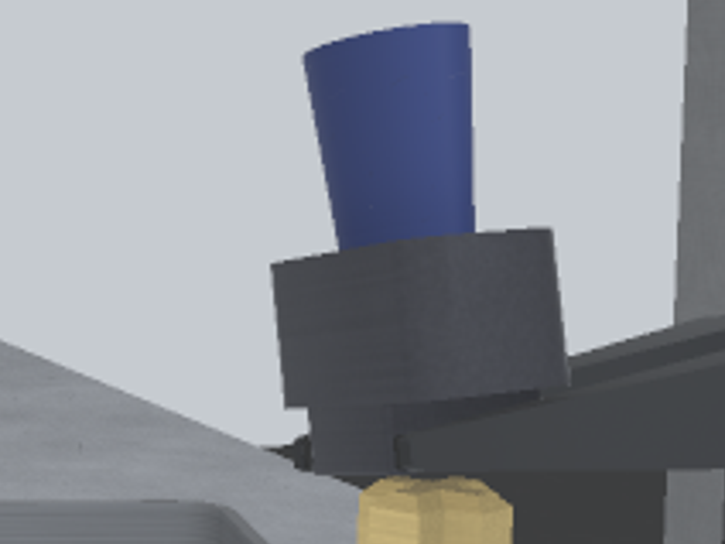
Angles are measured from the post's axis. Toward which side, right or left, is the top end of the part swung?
left

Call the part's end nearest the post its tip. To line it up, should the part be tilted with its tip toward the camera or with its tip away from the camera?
Tilt it 7° with its tip away from the camera.

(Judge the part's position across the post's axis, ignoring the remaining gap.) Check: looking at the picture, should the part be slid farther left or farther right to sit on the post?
Farther right

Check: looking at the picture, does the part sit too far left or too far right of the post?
Too far left

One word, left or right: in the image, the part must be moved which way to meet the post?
right
